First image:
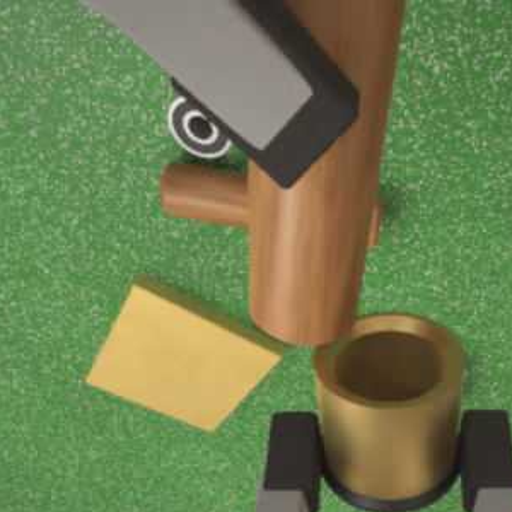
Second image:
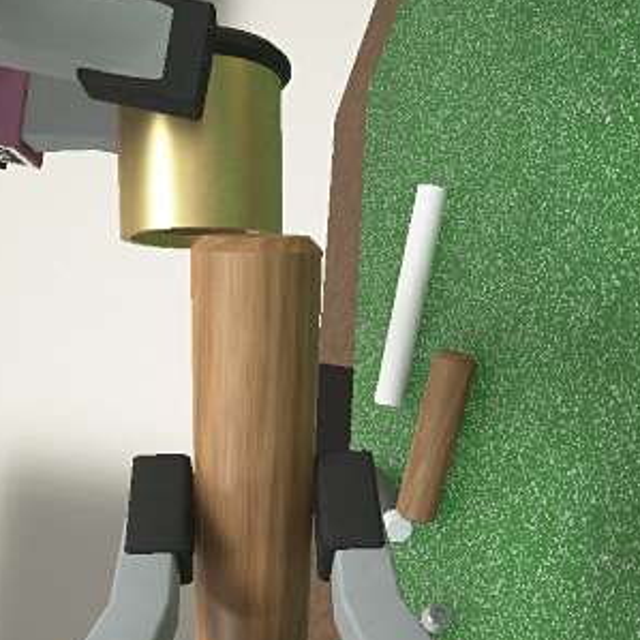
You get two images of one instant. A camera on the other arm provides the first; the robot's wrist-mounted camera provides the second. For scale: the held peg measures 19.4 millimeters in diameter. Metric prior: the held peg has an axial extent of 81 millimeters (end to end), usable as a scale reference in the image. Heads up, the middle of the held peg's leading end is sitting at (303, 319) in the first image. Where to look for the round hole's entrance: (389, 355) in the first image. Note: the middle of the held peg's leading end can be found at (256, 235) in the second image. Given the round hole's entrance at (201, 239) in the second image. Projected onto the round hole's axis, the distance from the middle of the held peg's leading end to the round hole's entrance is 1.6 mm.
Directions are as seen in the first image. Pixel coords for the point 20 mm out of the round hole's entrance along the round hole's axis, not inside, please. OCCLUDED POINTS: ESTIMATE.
(388, 253)
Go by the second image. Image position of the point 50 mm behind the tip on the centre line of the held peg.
(253, 547)
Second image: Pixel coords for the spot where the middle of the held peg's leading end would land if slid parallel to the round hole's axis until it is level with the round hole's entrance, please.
(256, 223)
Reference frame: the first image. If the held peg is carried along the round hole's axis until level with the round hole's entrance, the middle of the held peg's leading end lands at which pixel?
(304, 326)
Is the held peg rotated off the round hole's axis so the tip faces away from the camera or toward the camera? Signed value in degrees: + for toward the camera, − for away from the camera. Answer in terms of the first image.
-2
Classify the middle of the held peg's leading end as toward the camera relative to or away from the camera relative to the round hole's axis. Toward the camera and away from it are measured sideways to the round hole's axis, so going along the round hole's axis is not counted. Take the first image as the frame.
Away
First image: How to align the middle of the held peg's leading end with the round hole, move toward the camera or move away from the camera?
Toward
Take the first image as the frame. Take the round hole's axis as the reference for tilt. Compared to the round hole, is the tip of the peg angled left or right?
Left.
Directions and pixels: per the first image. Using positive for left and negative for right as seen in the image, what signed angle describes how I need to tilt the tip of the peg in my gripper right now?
-10°
